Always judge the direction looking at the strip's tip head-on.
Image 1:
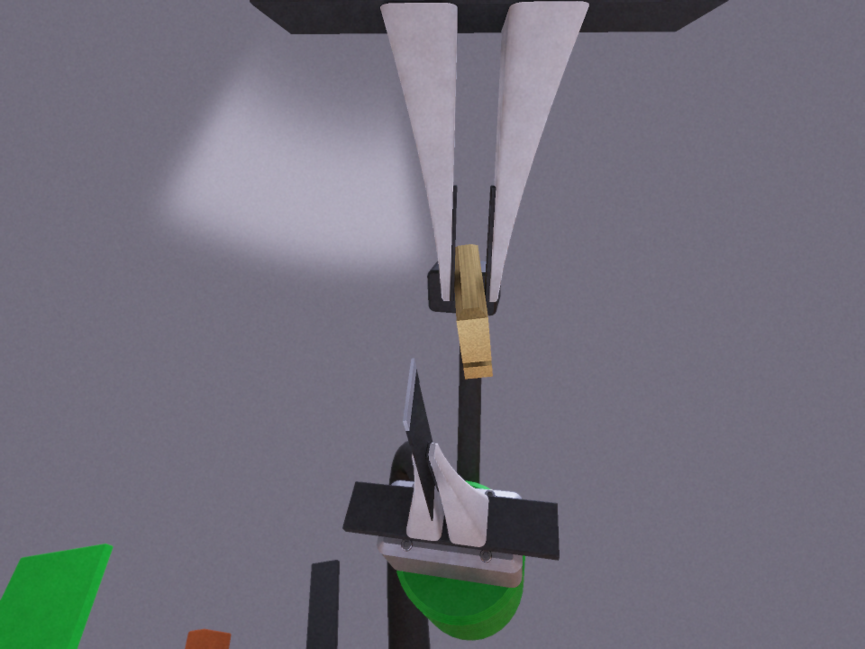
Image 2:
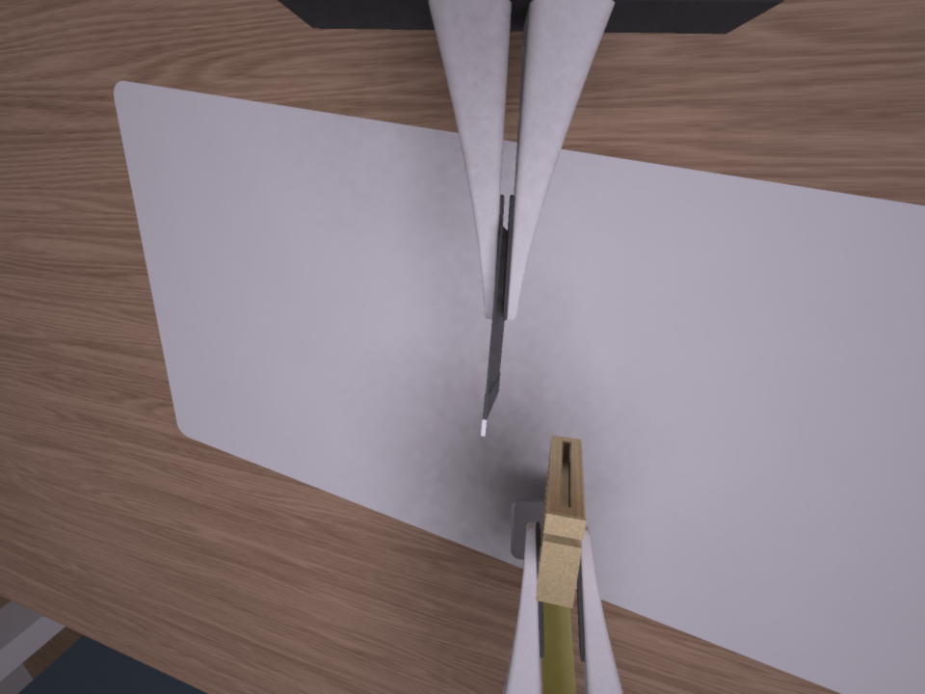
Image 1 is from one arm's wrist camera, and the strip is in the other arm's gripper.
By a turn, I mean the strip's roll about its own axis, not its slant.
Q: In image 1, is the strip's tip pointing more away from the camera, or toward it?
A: toward
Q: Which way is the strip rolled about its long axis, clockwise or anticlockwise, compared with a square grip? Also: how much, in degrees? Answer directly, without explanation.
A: anticlockwise, 8°
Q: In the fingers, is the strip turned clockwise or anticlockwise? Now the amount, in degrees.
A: anticlockwise, 8°
